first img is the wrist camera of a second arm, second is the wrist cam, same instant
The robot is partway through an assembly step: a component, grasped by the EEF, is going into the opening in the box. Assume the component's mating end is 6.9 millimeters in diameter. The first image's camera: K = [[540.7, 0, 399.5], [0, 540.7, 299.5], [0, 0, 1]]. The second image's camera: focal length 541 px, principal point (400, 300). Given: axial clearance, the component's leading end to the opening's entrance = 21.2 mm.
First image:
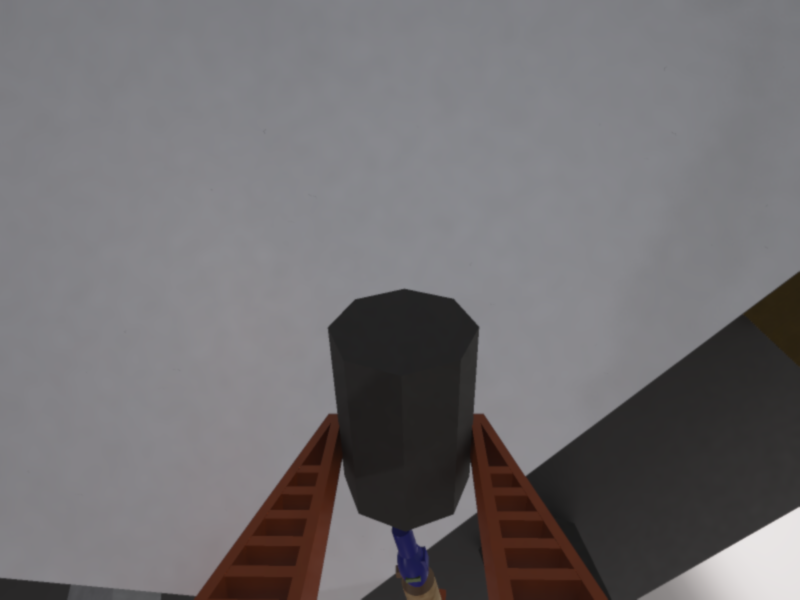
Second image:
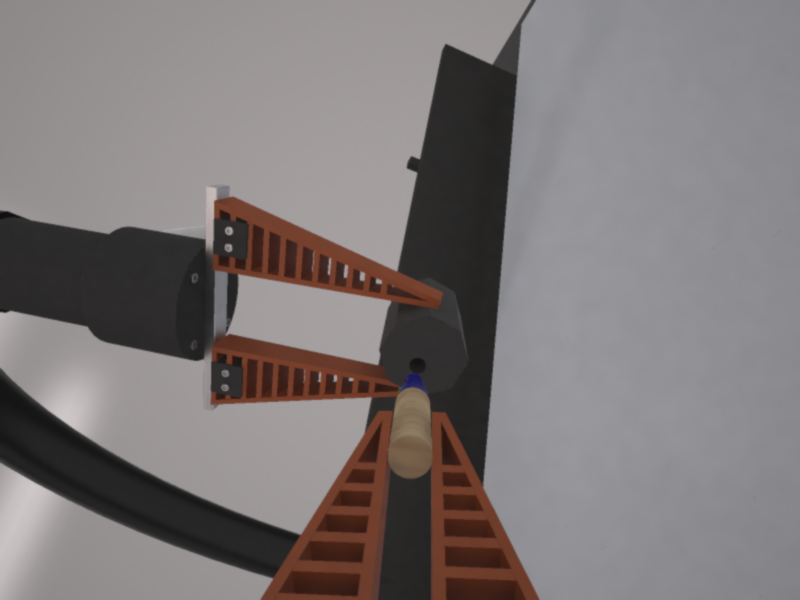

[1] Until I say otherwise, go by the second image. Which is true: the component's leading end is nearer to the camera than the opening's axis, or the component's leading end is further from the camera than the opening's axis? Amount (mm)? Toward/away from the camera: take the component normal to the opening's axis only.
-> Nearer, 2.8 mm
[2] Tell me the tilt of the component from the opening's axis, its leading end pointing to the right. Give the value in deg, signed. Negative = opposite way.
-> 0
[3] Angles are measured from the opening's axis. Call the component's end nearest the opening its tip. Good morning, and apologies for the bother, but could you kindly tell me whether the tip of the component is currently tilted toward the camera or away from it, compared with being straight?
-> Away
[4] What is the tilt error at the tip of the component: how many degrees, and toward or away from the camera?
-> 11° away from the camera
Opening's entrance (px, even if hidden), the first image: (391, 482)
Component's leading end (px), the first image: (401, 528)
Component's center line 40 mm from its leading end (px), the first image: (423, 595)
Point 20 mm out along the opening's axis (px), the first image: (393, 521)
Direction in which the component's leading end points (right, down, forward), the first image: [-0.21, -0.84, -0.50]
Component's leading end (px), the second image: (413, 381)
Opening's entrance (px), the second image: (417, 365)
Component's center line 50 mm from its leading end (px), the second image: (411, 424)
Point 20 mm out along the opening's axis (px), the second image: (416, 386)
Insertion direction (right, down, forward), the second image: [0.05, -0.31, 0.95]
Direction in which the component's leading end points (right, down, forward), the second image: [0.04, -0.13, 0.99]
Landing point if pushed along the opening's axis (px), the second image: (414, 360)
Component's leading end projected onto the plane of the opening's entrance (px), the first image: (399, 486)
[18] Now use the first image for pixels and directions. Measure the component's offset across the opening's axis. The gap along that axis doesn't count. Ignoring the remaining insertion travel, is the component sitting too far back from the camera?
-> No.
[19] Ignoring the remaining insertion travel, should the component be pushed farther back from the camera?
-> Yes.
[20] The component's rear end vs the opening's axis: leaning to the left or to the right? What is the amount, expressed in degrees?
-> Right, 11°
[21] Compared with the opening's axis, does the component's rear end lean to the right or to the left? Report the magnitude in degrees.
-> Right, 11°
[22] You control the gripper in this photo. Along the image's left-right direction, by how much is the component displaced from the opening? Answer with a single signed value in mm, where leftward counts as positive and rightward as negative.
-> -2.5 mm
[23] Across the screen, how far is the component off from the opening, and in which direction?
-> 2.5 mm to the right
